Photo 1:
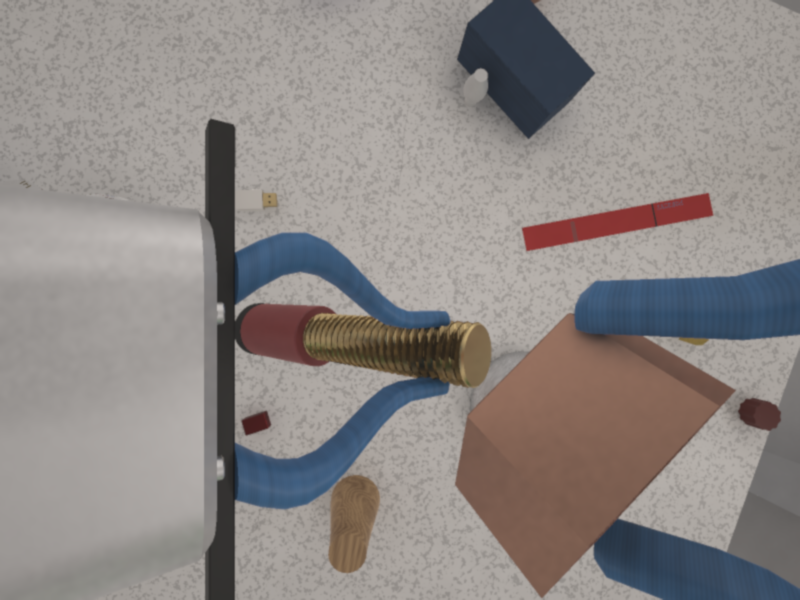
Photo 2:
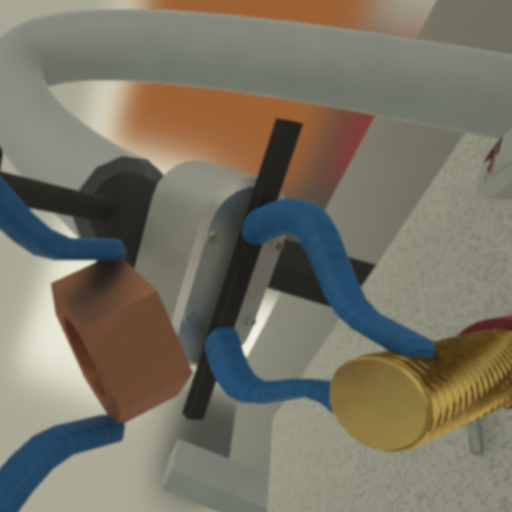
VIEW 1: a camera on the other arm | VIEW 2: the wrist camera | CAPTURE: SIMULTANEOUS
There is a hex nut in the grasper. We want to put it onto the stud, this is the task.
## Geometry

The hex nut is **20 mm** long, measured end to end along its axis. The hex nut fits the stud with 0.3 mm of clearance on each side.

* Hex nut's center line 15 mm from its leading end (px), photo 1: [608, 463]
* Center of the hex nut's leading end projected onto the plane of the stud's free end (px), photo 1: [395, 373]
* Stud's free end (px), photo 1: [478, 355]
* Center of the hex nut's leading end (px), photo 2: [148, 324]
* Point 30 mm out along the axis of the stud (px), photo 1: [569, 366]
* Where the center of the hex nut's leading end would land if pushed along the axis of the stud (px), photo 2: [229, 316]
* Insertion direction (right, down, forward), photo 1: [-0.78, -0.01, 0.62]
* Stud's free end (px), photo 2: [374, 403]
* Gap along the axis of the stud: 34.8 mm
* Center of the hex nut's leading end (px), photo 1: [535, 399]
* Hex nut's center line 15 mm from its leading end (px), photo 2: [100, 347]
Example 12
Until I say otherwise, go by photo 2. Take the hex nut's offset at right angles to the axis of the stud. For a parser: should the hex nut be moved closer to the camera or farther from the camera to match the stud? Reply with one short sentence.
It should be moved closer to the camera.
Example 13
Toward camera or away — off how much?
35.4 mm away from the camera.
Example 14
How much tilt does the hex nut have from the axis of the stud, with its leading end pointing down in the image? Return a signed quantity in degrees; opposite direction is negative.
-16.4
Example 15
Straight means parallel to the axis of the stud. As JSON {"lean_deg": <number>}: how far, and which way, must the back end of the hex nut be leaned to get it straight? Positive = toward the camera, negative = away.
{"lean_deg": 27.8}
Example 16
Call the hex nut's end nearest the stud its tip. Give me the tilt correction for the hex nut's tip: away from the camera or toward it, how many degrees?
Away from the camera, 27.8°
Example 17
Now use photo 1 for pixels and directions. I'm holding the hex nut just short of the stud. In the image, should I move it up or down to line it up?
up
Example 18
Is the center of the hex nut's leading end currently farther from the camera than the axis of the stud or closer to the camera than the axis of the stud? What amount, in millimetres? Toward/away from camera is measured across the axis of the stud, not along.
45.5 mm closer
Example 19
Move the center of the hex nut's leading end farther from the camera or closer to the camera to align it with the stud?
Farther
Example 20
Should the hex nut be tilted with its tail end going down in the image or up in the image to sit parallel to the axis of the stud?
Up
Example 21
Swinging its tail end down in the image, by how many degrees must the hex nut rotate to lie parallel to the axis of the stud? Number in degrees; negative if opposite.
-31.7
